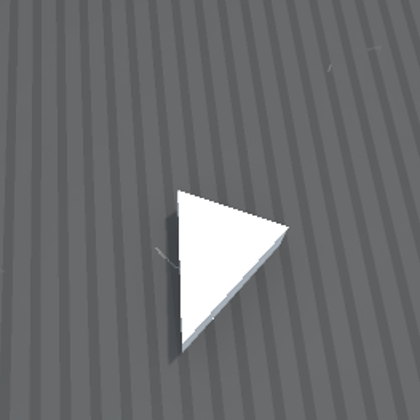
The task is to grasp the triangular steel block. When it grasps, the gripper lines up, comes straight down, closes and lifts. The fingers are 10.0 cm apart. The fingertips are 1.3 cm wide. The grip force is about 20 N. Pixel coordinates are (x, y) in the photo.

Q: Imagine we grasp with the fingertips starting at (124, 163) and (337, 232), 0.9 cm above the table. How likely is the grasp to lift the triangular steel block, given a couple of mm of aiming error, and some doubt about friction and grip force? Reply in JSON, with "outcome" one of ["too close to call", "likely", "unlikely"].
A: {"outcome": "unlikely"}
